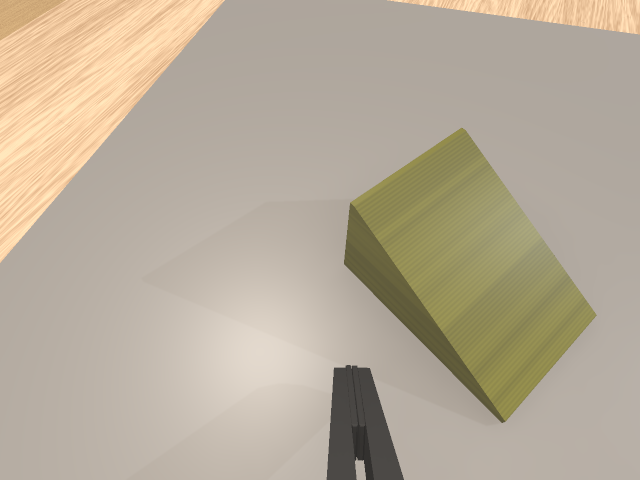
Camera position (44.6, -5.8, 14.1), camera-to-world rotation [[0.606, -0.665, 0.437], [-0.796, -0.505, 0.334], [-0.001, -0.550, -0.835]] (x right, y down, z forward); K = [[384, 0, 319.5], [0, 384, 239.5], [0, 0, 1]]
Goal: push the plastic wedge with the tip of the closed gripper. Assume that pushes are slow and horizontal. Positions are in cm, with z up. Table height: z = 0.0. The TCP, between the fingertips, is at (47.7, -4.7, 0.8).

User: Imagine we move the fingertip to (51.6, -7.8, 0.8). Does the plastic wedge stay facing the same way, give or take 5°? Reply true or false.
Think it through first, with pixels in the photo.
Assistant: The push goes from (350, 380) to (487, 344).
In the photo, it goes mostly right.
The center of mass is at (450, 253). Projected to the push's height, it's at (445, 261).
The push's line passes below the center of mass.
Pushing right, below the center of mass, turns it counterclockwise.
Answer: false

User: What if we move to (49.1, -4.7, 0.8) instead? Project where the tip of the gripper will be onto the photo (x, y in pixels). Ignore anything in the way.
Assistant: (374, 346)

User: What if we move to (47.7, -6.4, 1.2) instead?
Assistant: (397, 411)

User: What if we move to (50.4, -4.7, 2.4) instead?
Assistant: (401, 300)

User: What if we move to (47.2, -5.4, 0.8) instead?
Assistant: (361, 406)

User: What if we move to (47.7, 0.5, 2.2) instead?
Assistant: (231, 276)
